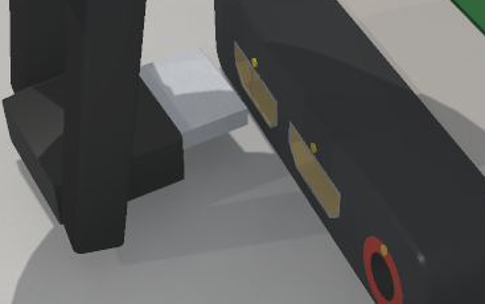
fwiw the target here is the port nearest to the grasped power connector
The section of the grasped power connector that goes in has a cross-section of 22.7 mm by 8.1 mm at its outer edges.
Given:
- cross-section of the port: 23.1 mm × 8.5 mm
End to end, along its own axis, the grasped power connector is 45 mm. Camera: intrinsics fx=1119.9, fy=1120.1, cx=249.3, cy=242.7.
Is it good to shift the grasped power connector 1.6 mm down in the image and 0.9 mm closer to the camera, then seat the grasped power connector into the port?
Not yet. Swing the grasped power connector's tail end 6° up in the image and 4° farther from the camera, pivoting on its tip. Twist it 5° counterclockwise, as seen from its tail end. Then make that move, and slide it straight in.

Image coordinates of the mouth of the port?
(255, 88)

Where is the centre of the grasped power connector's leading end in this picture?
(223, 89)

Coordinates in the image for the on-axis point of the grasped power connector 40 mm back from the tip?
(53, 153)

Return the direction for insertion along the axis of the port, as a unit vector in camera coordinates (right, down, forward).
[0.93, -0.28, 0.26]

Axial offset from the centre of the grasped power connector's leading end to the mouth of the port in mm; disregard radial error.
6.9 mm

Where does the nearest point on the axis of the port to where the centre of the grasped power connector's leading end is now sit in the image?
(226, 96)

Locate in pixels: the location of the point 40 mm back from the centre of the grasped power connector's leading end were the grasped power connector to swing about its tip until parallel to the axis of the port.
(45, 135)

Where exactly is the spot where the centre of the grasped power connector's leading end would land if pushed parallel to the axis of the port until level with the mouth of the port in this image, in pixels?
(252, 82)

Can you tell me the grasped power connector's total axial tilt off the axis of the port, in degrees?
7°
